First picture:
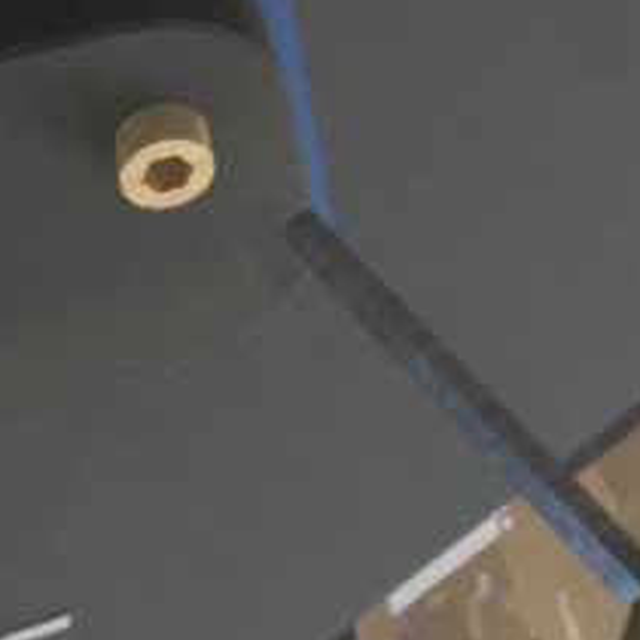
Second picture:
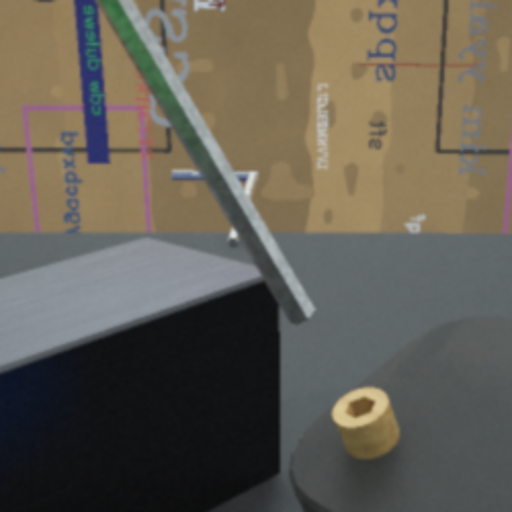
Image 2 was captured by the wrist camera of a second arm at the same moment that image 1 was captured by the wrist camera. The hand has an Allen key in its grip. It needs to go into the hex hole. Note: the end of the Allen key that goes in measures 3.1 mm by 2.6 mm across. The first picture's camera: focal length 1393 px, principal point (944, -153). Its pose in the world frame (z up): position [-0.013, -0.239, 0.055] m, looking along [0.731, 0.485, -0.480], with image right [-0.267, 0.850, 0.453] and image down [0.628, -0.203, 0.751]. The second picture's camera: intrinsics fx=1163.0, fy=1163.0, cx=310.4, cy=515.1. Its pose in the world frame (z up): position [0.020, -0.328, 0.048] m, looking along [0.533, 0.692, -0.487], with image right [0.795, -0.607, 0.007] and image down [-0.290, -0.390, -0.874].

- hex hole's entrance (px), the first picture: (168, 174)
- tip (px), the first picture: (300, 226)
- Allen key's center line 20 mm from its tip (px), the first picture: (448, 383)
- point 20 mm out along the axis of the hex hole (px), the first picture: (204, 367)
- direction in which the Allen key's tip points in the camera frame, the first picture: [-0.74, -0.34, 0.58]
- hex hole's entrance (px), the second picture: (360, 407)
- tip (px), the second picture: (303, 317)
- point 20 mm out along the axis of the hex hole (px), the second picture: (298, 248)
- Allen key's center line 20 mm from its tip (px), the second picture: (202, 148)
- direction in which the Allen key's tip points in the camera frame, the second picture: [0.49, 0.75, 0.45]
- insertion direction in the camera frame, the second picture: [0.32, 0.68, 0.66]
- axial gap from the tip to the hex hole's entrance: 0.0082 m
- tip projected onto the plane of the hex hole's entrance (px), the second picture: (327, 377)
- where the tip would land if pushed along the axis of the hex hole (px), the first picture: (280, 159)

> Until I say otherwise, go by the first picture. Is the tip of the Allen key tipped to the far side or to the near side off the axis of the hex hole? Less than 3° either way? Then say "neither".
neither

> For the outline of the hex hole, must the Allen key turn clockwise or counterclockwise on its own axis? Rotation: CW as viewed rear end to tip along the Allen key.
counterclockwise

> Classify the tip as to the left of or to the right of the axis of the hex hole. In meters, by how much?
0.0074 m right

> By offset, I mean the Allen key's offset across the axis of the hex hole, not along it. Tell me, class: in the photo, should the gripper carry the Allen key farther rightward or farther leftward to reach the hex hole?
It should carry it farther leftward.

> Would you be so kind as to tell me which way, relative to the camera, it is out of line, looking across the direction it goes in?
Away from the camera

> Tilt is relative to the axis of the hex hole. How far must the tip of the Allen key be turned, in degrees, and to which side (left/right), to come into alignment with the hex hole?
16 degrees, right

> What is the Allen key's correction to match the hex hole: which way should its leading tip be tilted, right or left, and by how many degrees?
Right, 16 degrees

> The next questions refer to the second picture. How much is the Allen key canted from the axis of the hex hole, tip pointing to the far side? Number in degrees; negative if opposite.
-14
